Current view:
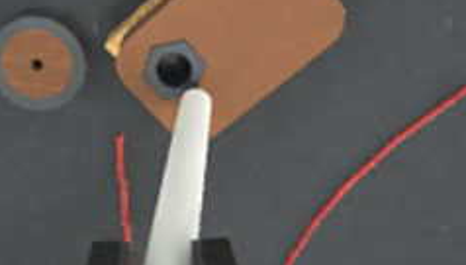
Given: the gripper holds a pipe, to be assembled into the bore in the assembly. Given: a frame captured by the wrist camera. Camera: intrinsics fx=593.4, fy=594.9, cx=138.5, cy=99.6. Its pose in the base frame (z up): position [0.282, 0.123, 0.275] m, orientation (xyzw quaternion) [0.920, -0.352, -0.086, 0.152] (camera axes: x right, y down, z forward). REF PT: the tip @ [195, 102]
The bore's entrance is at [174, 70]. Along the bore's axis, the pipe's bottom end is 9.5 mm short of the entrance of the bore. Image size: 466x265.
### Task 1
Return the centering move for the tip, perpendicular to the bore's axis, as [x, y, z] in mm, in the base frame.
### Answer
[0.3, 12.8, 0.0]
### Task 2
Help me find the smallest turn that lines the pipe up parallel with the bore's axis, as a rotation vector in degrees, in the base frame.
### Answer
[2, 5, 0]
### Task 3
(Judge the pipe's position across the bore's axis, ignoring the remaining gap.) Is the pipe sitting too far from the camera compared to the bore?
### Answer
Yes
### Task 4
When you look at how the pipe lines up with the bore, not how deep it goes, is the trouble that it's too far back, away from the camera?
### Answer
Yes
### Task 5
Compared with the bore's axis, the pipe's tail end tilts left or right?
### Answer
Left
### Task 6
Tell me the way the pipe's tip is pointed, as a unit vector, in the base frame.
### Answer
[0.09, -0.04, -0.99]
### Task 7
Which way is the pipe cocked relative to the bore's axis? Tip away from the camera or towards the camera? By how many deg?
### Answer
Towards, 1 degree
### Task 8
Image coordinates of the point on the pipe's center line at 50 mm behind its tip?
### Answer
[185, 164]
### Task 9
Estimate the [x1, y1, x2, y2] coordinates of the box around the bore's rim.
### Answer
[156, 53, 191, 87]
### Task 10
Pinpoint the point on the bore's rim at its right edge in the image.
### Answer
[191, 69]
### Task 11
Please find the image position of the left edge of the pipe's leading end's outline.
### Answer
[181, 103]
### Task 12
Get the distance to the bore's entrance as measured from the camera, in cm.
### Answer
23.1 cm
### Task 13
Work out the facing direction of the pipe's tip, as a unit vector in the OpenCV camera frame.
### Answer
[0.15, -0.37, 0.92]
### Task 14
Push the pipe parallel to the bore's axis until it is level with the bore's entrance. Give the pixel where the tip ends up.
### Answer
[194, 94]
